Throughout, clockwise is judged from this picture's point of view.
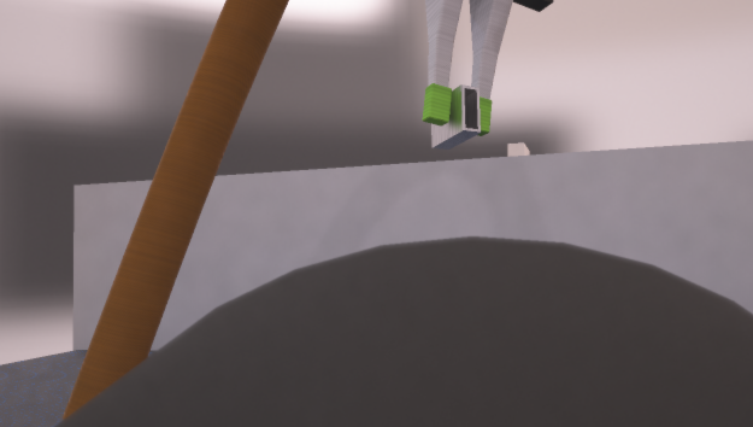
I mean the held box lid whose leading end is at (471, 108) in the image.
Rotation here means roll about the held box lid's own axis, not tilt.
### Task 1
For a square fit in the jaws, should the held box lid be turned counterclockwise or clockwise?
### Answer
clockwise

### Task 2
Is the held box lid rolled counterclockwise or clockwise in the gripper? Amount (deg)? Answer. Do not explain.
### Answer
counterclockwise, 7°
